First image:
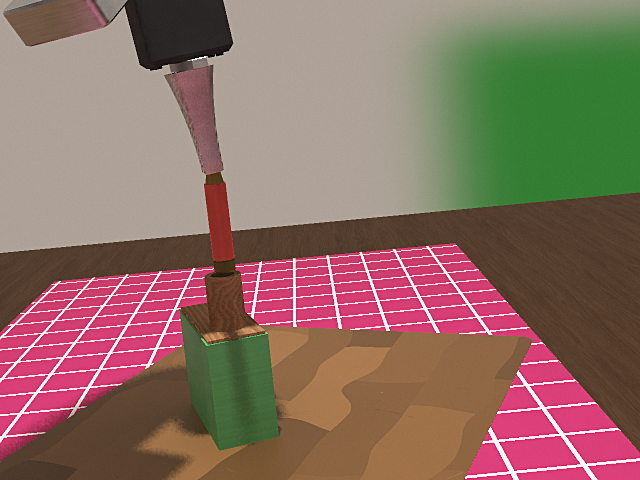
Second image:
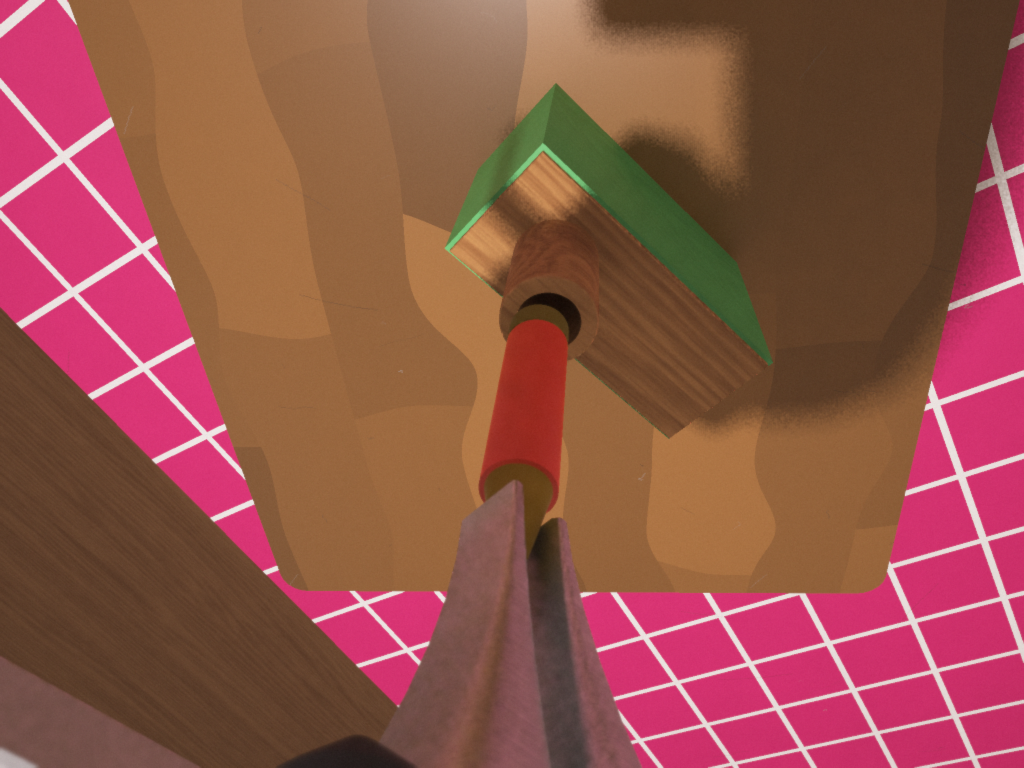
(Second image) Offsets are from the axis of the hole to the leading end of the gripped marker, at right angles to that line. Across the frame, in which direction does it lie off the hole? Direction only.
left
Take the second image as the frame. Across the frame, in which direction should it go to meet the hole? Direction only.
right
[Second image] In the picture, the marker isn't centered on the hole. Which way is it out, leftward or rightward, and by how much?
Leftward, 2 mm
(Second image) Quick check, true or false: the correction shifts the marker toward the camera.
True
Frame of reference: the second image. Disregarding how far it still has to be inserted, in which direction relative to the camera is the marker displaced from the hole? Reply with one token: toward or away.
away
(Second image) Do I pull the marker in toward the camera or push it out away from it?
Pull it in toward the camera, 1 mm.
